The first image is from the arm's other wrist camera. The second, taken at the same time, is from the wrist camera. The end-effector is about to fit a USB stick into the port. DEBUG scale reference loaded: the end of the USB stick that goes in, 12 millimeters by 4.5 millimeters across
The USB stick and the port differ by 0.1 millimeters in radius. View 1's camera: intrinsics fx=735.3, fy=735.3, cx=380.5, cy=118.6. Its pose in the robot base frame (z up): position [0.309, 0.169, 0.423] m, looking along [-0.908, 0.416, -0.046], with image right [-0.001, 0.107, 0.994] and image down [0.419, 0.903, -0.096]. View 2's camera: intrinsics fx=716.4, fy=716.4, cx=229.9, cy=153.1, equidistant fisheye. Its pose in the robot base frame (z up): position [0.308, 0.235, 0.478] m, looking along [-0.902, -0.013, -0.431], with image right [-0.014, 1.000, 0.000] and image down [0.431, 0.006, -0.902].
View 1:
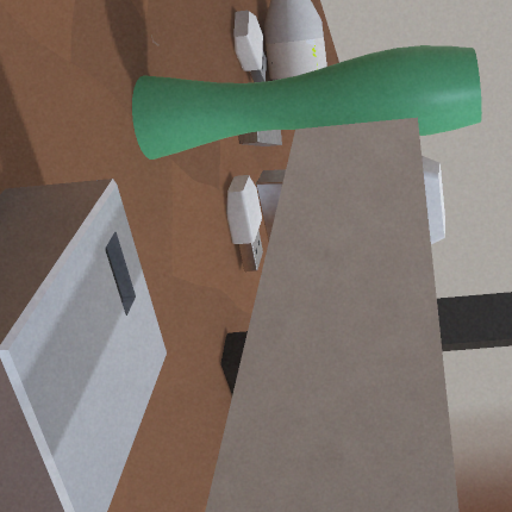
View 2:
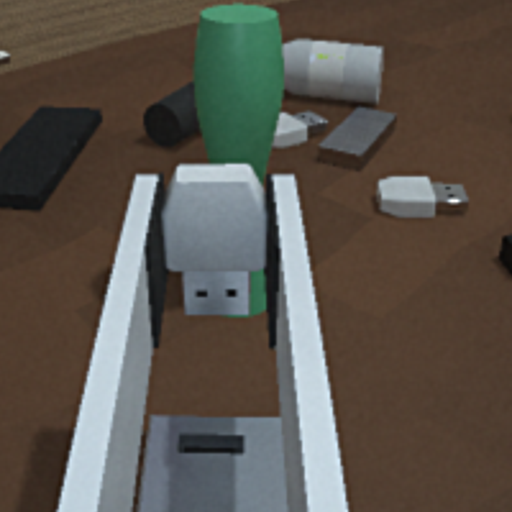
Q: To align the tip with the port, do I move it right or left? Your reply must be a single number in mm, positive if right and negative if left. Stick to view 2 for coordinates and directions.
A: -1.7
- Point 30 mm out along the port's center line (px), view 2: [207, 318]

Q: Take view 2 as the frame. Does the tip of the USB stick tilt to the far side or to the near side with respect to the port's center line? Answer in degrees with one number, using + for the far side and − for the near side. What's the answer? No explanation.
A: 6

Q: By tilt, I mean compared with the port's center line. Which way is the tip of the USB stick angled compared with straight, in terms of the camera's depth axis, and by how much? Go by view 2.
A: Away from the camera, 6°
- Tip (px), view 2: [217, 307]
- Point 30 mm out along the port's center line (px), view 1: [321, 256]

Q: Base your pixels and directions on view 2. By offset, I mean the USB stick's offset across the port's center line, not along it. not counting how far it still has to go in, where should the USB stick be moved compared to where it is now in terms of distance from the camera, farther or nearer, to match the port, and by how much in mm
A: nearer, 16.8 mm

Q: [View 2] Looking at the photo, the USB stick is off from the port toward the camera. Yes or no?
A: No
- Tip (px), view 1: [265, 207]
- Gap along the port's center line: 19.0 mm
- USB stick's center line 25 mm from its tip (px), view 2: [214, 197]
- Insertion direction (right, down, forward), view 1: [-0.99, 0.10, 0.05]
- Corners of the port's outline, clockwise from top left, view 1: [115, 230], [136, 296], [126, 316], [104, 248]
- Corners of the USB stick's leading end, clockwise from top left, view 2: [185, 299], [249, 299], [249, 316], [184, 316]
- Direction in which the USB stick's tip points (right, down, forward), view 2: [0.01, 0.85, 0.53]
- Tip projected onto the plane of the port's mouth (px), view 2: [218, 381]
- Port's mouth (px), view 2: [210, 443]
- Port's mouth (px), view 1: [121, 273]
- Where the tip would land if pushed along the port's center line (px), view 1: [154, 217]
